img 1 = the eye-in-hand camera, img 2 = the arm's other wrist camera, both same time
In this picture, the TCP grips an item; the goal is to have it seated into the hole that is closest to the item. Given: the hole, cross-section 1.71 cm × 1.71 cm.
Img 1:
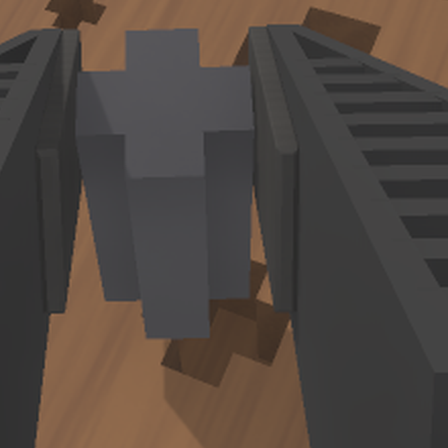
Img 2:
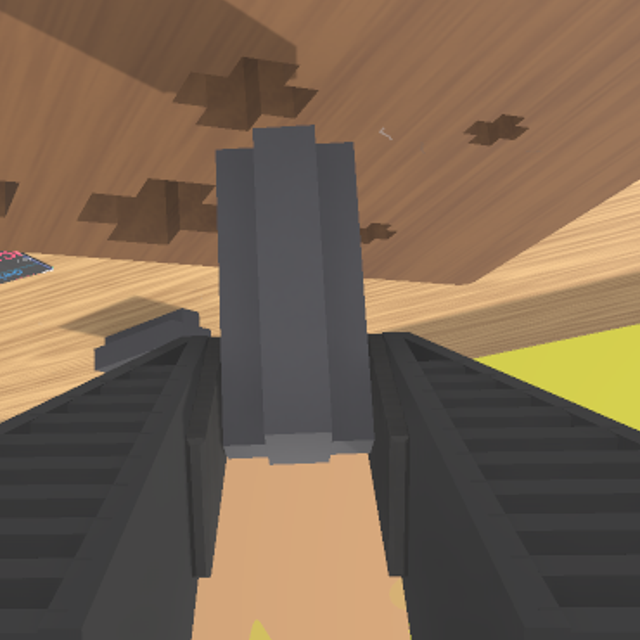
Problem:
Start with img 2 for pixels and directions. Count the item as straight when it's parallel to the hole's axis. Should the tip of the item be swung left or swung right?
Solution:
It should be swung left.

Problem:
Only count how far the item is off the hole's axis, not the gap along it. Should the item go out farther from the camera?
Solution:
No

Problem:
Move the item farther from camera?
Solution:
No

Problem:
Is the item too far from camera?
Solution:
Yes

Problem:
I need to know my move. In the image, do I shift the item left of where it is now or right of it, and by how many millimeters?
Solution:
Left of it, 4.3 mm

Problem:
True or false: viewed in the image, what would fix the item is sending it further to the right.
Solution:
False

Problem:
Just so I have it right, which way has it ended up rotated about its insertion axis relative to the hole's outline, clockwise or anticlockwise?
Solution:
Anticlockwise
